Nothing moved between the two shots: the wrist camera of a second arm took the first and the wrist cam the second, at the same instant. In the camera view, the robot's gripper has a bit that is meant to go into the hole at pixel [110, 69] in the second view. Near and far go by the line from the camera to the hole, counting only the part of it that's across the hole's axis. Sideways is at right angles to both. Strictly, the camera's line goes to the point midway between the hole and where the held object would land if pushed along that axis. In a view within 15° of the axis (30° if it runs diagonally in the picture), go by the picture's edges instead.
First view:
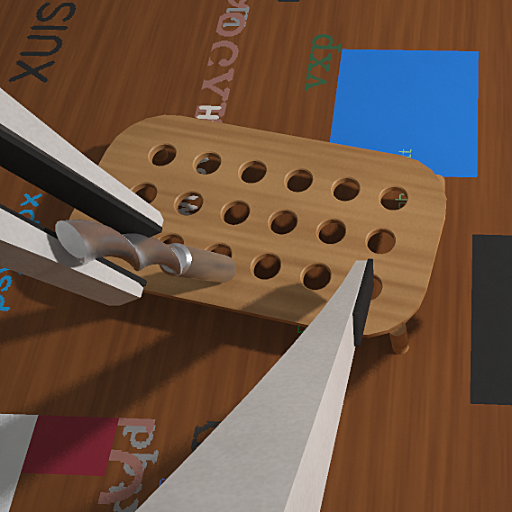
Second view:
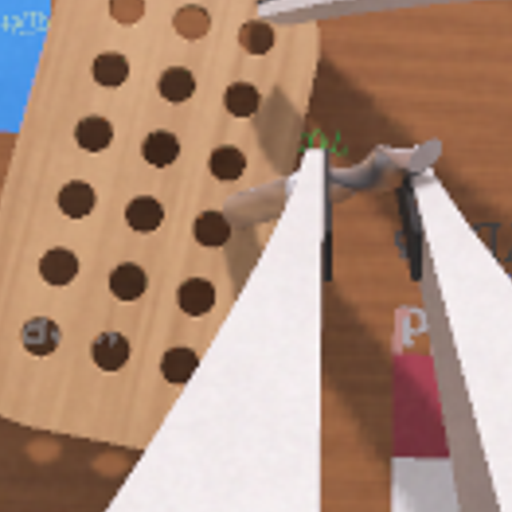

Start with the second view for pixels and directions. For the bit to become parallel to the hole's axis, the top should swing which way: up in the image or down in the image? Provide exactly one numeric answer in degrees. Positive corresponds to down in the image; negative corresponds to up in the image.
0

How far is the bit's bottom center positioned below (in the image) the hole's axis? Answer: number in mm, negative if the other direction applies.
32.1

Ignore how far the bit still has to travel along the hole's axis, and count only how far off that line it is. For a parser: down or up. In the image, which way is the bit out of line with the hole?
down

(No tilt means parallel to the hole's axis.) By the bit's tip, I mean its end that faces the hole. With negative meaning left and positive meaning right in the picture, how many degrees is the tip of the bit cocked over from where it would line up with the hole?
-22°

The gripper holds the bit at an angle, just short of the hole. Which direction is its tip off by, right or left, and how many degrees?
Left, 22 degrees
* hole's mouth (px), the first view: (345, 188)
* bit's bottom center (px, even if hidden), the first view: (223, 269)
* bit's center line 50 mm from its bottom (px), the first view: (139, 252)
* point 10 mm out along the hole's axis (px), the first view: (340, 170)
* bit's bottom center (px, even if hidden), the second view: (237, 211)
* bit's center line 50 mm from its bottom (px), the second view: (349, 178)
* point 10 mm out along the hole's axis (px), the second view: (105, 57)
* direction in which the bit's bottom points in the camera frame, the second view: [-0.47, 0.16, 0.87]
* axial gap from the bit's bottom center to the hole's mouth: 2.8 mm
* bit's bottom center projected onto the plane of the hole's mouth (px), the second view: (237, 212)
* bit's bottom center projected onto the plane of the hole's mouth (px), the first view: (226, 273)

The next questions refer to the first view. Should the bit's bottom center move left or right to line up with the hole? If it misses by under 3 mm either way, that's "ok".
right

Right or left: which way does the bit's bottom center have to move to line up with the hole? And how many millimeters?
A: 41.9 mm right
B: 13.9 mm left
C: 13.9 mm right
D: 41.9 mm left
A

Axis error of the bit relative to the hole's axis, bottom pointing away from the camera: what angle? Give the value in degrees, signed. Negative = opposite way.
20

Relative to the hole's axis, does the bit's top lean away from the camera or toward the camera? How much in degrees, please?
toward, 20°
